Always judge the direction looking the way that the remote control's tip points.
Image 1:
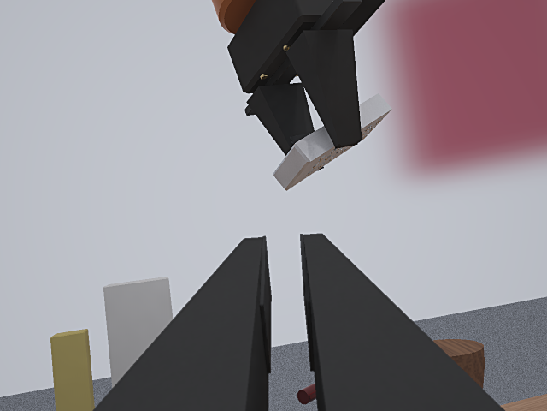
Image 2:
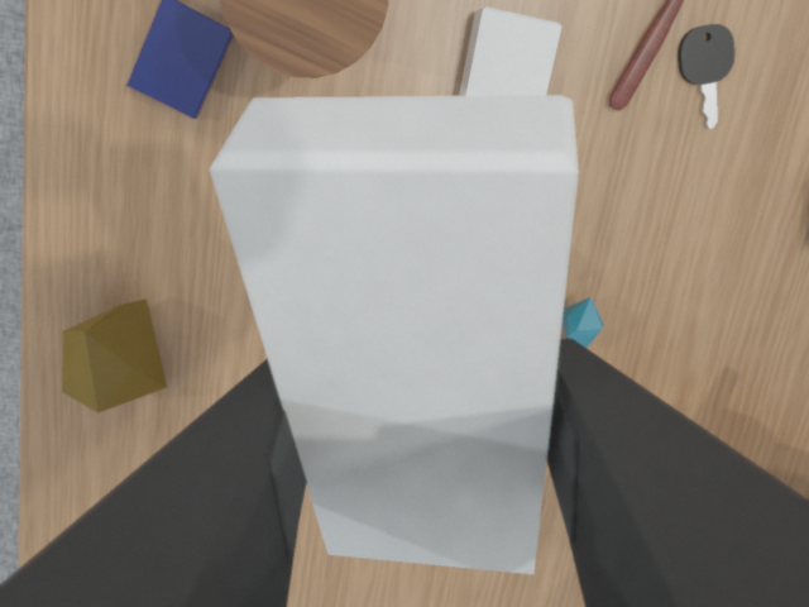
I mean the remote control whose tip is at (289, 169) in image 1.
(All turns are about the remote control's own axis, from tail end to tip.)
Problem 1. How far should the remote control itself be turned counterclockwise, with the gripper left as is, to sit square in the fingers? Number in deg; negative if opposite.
+9
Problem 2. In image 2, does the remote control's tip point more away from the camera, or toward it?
away
